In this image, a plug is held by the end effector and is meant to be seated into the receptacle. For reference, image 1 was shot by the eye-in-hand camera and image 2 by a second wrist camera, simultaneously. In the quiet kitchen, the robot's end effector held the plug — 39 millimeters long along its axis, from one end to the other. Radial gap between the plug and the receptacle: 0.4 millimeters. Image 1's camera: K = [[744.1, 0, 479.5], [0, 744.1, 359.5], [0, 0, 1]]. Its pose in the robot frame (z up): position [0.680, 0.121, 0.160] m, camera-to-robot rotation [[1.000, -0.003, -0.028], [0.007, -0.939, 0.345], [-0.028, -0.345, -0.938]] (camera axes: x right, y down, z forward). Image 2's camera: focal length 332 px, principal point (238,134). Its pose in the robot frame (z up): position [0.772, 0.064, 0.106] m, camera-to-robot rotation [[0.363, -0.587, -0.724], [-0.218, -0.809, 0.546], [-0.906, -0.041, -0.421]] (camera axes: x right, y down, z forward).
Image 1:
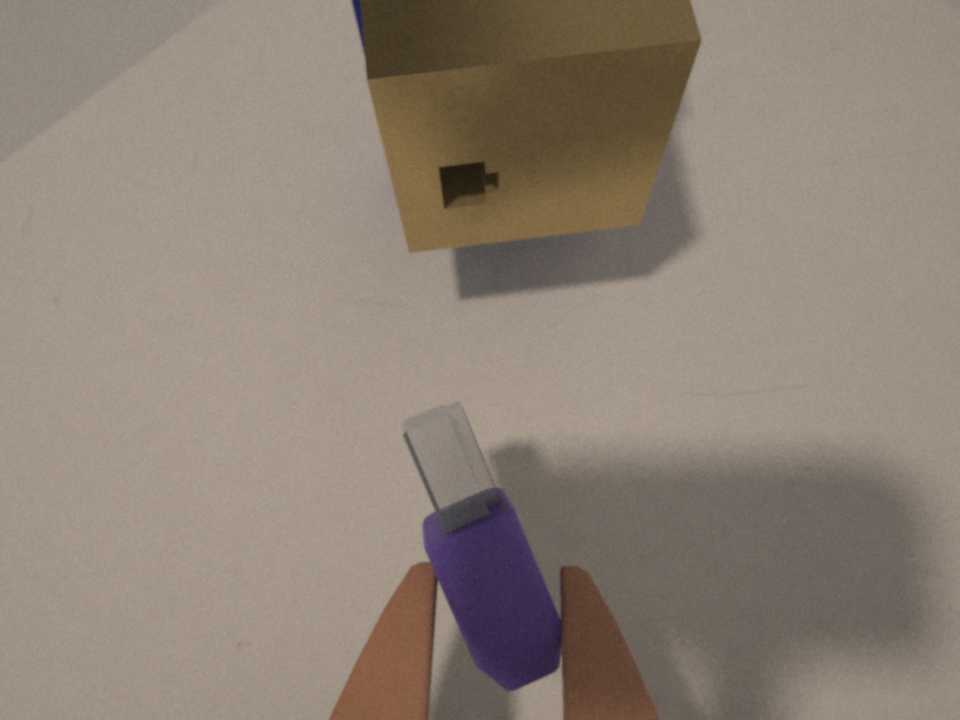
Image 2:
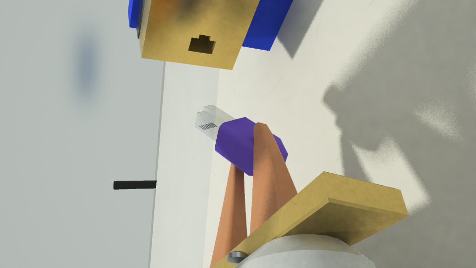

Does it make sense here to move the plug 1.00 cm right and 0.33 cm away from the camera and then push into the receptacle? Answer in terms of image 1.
No. Swing the plug's rear end 16° left and 26° towards the camera, pivoting on its tip. Then make that move, and guide it straight in.
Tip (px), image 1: (423,417)
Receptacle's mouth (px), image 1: (463,186)
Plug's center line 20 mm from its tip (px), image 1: (477,545)
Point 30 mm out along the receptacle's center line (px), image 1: (486,357)
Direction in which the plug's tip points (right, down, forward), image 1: [-0.38, -0.92, -0.10]
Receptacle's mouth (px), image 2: (202,46)
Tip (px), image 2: (206,116)
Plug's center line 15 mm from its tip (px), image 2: (230,133)
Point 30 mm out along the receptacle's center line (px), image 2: (215,85)
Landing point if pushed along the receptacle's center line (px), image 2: (190,62)
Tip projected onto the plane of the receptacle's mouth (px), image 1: (400,181)
